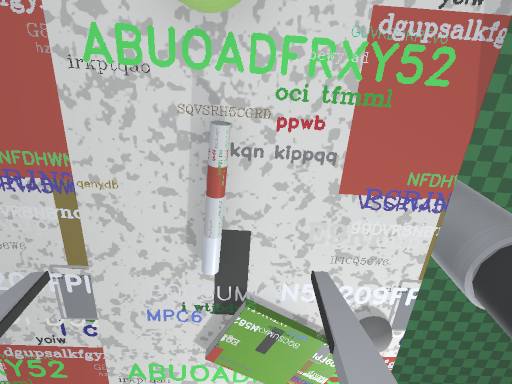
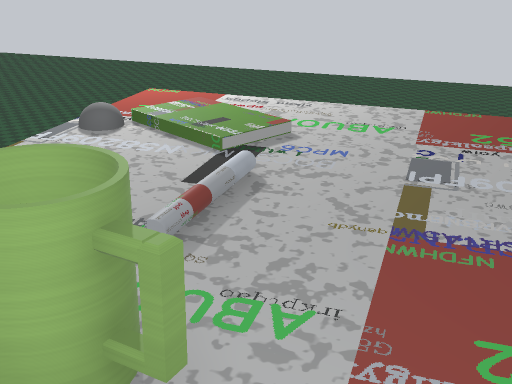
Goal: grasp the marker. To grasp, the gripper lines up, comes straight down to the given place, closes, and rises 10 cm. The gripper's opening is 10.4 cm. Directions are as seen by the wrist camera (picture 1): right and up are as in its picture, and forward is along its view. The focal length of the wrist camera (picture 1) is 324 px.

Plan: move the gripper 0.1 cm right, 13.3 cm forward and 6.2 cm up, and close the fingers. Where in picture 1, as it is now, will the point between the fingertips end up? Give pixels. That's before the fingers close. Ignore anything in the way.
(219, 156)

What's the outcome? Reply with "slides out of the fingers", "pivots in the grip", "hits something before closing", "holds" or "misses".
holds
